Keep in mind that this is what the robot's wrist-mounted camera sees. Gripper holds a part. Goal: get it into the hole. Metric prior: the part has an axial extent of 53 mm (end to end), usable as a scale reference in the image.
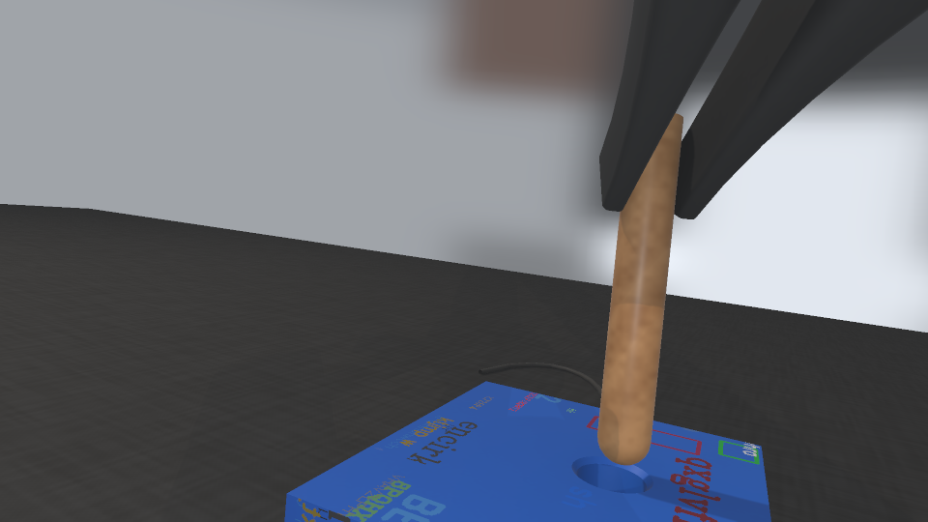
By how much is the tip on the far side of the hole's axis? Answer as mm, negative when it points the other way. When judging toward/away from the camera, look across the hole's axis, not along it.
-0.7
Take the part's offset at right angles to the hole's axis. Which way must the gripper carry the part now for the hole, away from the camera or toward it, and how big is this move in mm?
Away from the camera, 0.7 mm.
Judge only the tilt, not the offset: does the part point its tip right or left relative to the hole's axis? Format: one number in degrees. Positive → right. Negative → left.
1
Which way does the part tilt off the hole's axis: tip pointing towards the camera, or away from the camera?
Towards
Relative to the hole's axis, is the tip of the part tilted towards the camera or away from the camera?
Towards
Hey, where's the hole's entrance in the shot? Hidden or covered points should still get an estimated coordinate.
(611, 473)
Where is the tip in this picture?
(621, 463)
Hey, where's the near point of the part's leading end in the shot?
(620, 467)
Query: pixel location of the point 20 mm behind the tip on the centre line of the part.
(634, 332)
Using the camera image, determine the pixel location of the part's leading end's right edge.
(633, 465)
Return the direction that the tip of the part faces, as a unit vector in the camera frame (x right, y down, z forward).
[-0.10, 0.99, 0.00]
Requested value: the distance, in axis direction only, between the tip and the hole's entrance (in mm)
2.2
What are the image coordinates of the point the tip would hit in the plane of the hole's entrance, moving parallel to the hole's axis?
(619, 477)
